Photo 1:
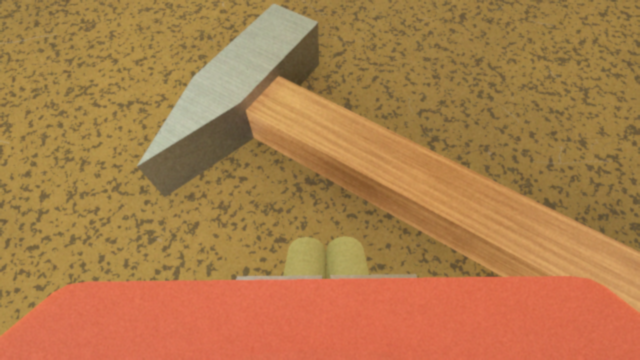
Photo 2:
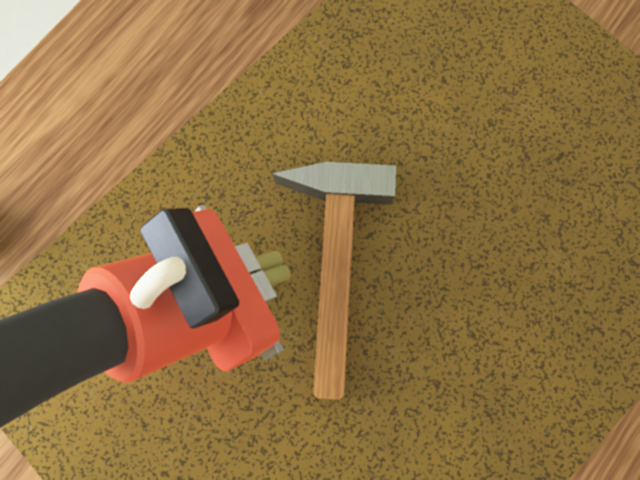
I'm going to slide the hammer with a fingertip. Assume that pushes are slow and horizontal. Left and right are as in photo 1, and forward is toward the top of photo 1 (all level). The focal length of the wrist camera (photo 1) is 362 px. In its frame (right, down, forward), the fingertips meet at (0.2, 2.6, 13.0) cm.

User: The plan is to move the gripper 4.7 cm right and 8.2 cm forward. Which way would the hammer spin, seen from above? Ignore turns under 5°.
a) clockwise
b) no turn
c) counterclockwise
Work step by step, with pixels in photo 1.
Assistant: The push goes from (325, 252) to (425, 81).
In photo 1, it goes mostly up.
The center of mass is at (262, 95). Projected to the push's height, it's at (260, 87).
The push's line passes right of the center of mass.
Pushing up, right of the center of mass, turns it counterclockwise.
Answer: c

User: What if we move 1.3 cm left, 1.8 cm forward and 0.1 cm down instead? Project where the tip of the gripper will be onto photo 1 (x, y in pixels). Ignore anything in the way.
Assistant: (291, 209)
